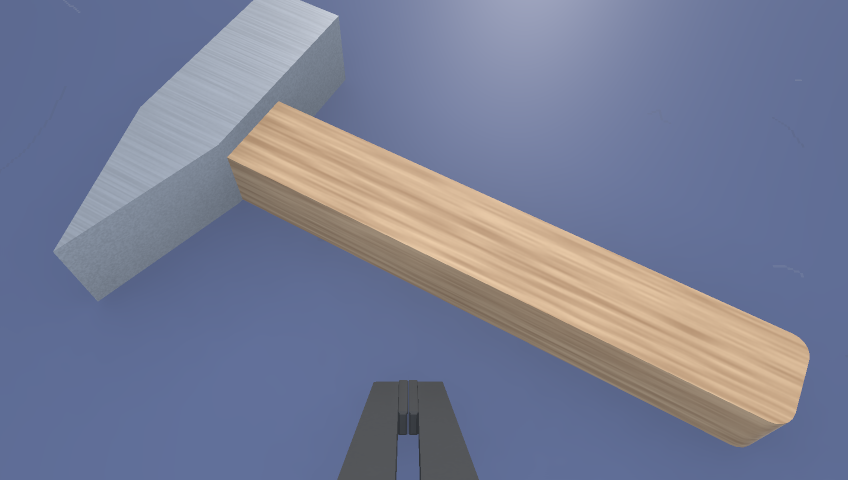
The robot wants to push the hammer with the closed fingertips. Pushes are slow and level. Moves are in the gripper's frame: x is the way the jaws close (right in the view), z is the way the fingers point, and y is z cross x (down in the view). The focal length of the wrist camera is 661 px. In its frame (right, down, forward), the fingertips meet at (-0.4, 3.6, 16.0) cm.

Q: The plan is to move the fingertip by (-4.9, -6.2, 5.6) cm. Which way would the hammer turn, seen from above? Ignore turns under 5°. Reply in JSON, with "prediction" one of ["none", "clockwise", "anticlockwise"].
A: {"prediction": "anticlockwise"}
